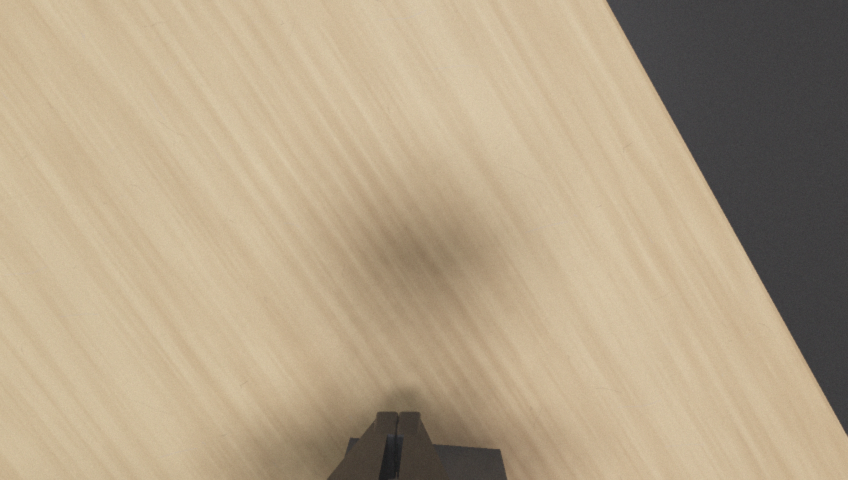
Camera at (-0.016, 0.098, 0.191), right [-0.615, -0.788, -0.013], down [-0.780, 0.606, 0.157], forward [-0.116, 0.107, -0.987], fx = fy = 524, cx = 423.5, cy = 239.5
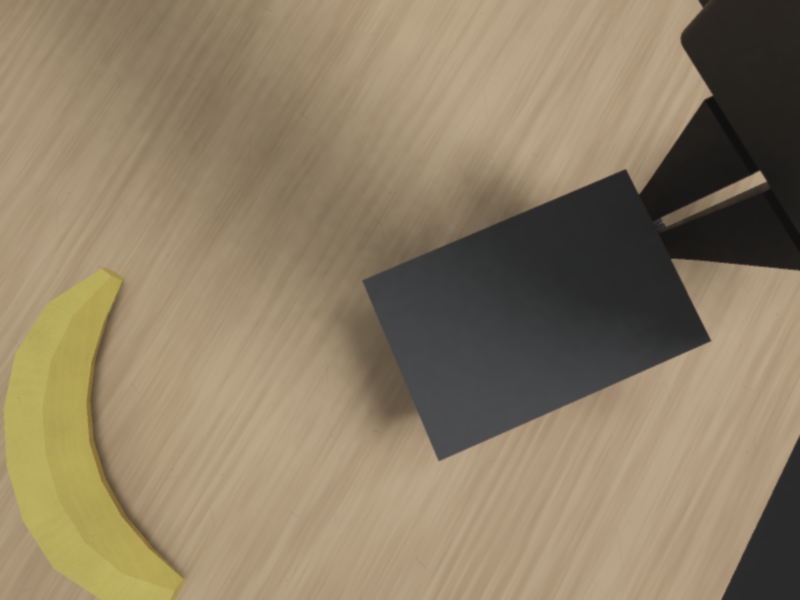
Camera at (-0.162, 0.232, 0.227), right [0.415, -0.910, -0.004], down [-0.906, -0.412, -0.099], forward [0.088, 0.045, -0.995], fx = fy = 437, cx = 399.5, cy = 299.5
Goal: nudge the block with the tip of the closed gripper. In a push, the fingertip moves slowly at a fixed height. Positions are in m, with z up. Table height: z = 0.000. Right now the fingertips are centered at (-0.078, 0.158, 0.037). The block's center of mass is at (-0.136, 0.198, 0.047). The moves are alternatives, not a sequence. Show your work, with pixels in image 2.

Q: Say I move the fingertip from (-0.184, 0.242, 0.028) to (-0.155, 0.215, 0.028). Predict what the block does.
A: Center of mass: (501, 318)
Path: (360, 377) to (441, 342)
The line of the push goes through the center of mass.
That leaves almost no lever to turn it.
Answer: It slides along with almost no turn.

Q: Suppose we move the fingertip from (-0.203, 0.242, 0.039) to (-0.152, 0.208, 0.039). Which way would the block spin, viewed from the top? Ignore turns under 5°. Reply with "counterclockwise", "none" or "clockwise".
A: Center of mass: (501, 318)
Path: (338, 421) to (461, 343)
Looking along the push, its line passes 0.001 m right of the center of mass.
That leaves almost no lever to turn it.
Answer: none

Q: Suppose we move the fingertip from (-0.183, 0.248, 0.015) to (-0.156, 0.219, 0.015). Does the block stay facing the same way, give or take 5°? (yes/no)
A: Center of mass: (501, 318)
Path: (352, 368) to (431, 342)
Looking along the push, its line passes 0.001 m right of the center of mass.
That leaves almost no lever to turn it.
Answer: yes

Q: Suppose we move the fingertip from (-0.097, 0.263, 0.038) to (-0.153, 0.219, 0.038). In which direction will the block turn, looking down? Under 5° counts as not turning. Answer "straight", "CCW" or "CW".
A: Center of mass: (501, 318)
Path: (398, 182) to (438, 335)
Looking along the push, its line passes 0.026 m right of the center of mass.
Pushing on the right turns it counterclockwise.
Answer: CCW

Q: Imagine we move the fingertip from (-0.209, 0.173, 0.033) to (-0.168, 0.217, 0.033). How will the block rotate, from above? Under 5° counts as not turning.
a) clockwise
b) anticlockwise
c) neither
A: Center of mass: (501, 318)
Path: (481, 499) to (425, 369)
Looking along the push, its line passes 0.037 m left of the center of mass.
Pushing on the left turns it clockwise.
Answer: a

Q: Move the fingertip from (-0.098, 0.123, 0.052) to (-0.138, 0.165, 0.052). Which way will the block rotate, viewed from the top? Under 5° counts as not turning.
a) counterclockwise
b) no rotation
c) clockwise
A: Center of mass: (501, 318)
Path: (714, 309) to (580, 356)
Looking along the push, its line passes 0.024 m left of the center of mass.
Pushing on the left turns it clockwise.
Answer: c
